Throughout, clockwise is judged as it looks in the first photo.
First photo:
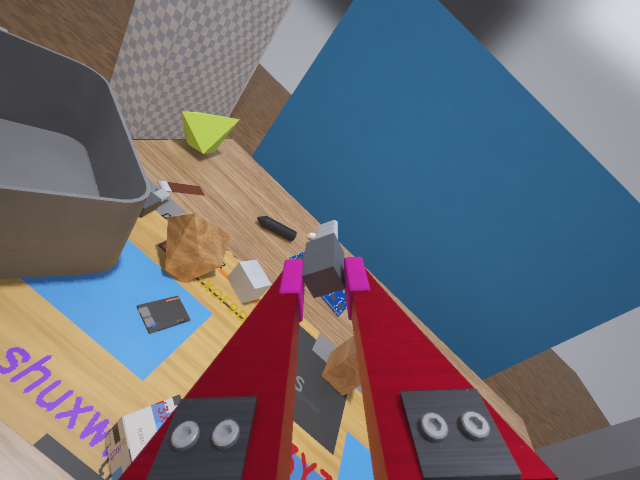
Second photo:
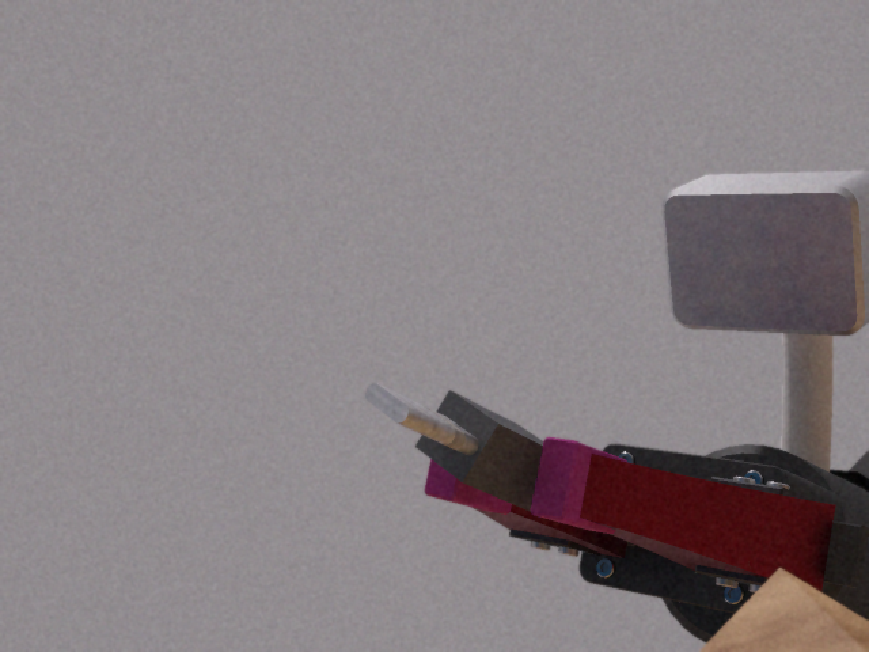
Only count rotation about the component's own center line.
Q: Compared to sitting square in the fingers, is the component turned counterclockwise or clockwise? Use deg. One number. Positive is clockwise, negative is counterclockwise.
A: -22
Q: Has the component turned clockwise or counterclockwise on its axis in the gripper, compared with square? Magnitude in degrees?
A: Counterclockwise, 22°
